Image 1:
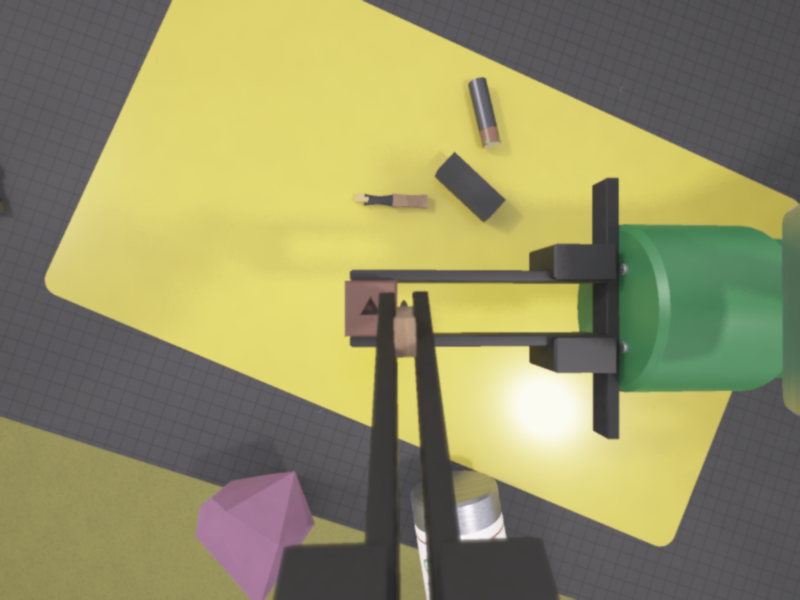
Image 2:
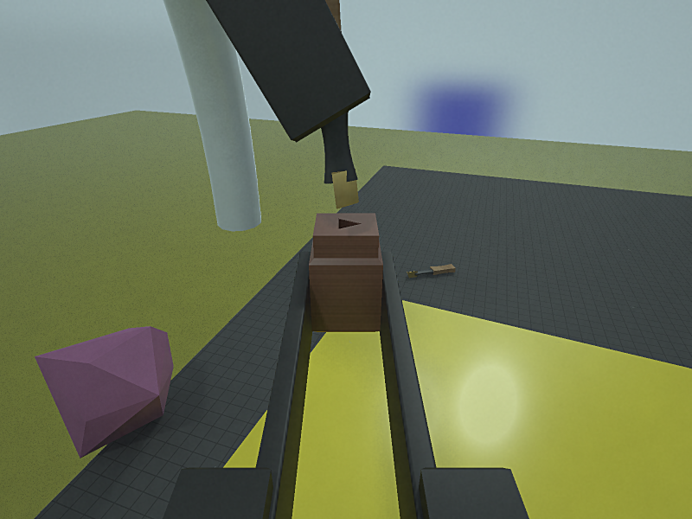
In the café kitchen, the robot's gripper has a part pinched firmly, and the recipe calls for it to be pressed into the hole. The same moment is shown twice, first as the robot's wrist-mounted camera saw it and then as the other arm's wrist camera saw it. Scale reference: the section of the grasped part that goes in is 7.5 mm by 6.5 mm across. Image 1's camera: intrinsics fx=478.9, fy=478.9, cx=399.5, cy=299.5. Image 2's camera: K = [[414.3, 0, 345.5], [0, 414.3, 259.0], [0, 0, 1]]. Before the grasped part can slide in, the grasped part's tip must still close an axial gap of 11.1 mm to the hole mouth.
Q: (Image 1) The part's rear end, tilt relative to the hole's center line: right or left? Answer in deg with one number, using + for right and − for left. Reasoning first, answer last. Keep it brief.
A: Leading end at x=404, y=310
50 mm back along its center line: x=405, y=334
If it were straight, that would be at x=415, y=313
The difference has a component of 10.7 px left
At about 3.76 px/mm, that's 10.7 / 3.76 = 2.8 mm
Its rear end leans asin(2.8 / 50) = 3° that way, so its leading end points right
Final answer: -3

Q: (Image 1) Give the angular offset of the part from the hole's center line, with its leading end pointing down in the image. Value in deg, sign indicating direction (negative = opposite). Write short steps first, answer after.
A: Leading end at x=404, y=310
50 mm back along its center line: x=405, y=334
If it were straight, that would be at x=415, y=313
The difference has a component of 21.2 px down in the image
At about 3.77 px/mm, that's 21.2 / 3.77 = 5.6 mm
Its rear end leans asin(5.6 / 50) = 6° that way, so its leading end points up in the image
Final answer: -6

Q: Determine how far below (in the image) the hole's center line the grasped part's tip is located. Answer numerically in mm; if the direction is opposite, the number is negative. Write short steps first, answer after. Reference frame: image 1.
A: Leading end at x=404, y=310, hole at x=370, y=308
Gap along the axis ≈ 11.1 mm
Pushed straight in, it lands at x=402, y=310
Its miss has a component of 1.6 px down in the image
Scale that way ≈ 2.55 px/mm
Offset = 1.6 / 2.55 = 0.6 mm
Final answer: 0.6

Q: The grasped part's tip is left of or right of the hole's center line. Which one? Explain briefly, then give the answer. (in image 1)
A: Leading end at x=404, y=310, hole at x=370, y=308
Gap along the axis ≈ 11.1 mm
Pushed straight in, it lands at x=402, y=310
Its miss has a component of 31.6 px right
Scale that way ≈ 2.55 px/mm
Offset = 31.6 / 2.55 = 12.4 mm
Final answer: Right

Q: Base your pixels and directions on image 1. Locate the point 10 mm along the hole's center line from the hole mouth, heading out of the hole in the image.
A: x=370, y=309

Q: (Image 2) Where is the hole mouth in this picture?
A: x=346, y=223

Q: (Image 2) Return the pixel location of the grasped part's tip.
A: x=343, y=204

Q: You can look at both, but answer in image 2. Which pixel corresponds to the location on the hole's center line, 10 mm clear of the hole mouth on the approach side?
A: x=346, y=193

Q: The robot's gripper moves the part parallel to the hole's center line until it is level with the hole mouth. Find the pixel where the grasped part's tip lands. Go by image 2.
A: x=343, y=239

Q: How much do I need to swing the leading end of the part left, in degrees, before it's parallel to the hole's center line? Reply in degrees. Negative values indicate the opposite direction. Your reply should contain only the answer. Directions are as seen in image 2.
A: 6

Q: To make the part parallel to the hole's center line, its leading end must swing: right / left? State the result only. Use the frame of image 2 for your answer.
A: Left
